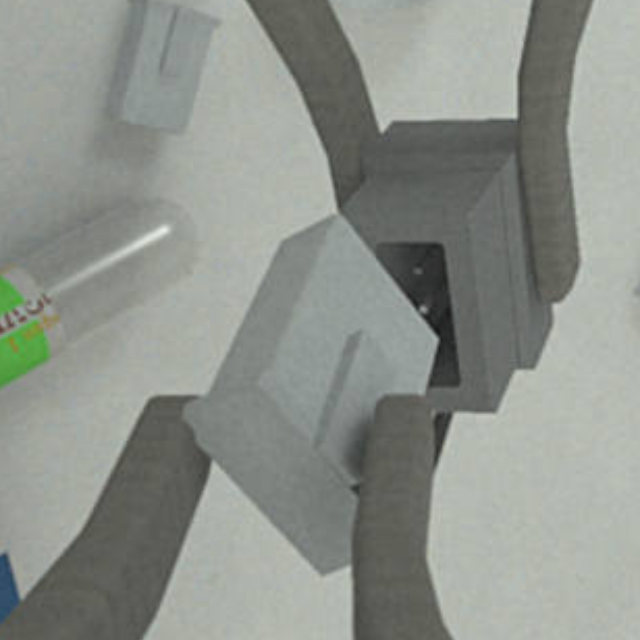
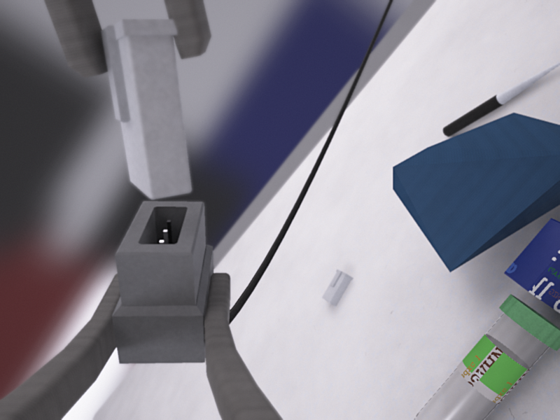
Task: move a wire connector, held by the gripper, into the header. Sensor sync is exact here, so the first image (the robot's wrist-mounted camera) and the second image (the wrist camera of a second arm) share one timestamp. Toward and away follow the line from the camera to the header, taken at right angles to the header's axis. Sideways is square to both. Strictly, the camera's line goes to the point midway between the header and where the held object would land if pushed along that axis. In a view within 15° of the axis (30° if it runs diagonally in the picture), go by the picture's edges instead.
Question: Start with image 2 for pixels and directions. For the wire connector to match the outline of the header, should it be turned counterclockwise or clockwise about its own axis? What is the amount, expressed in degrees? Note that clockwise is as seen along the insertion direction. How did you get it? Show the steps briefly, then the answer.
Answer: Across its leading end, its midline runs from [139, 190] to [178, 183]
Matched to the header, that would run from [139, 188] to [179, 185]
So it's rolled about 25° counterclockwise
=> 25 degrees clockwise
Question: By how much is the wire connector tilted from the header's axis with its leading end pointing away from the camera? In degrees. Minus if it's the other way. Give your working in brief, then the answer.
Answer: If it were straight, the wire connector would be seen about 68° from end-on
It's seen about 77° from end-on
Its rear end leans 77 - 68 = 9° away from the camera, so its leading end points toward the camera
=> -9
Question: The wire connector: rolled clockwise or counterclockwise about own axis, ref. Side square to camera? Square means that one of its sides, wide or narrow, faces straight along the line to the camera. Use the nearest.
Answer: Counterclockwise
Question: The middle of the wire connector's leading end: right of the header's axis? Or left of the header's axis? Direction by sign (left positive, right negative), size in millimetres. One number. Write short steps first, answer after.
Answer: Leading end at [159, 187], header at [164, 223]
Gap along the axis ≈ 11.0 mm
Pushed straight in, it lands at [163, 244]
Its miss has a component of 2.5 px left
Scale that way ≈ 5.55 px/mm
Offset = 2.5 / 5.55 = 0.5 mm
=> 0.5
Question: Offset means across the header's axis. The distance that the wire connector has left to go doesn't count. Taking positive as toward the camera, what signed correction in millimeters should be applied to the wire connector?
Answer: -7.9 mm
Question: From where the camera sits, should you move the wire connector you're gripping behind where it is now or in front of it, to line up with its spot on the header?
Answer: Behind
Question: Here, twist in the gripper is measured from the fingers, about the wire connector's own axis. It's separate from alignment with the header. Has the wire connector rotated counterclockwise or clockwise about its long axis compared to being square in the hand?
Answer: Counterclockwise
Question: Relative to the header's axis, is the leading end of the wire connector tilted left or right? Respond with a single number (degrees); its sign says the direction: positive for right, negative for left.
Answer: 3
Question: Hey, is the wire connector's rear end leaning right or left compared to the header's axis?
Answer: Left
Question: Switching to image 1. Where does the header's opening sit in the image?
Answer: [418, 316]
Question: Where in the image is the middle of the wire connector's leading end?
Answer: [361, 291]
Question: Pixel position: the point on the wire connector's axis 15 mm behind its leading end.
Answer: [322, 398]
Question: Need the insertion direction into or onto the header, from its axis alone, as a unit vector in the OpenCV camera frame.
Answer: [0.15, -0.39, 0.91]
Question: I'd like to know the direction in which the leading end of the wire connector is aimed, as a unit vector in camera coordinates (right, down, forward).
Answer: [0.05, -0.52, 0.85]
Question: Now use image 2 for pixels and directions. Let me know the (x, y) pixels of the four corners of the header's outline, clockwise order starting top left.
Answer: [154, 206], [188, 206], [177, 244], [137, 244]
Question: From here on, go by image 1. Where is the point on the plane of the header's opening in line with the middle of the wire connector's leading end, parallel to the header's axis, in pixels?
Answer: [397, 242]
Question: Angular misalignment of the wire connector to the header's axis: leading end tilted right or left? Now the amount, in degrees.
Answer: 9 degrees left
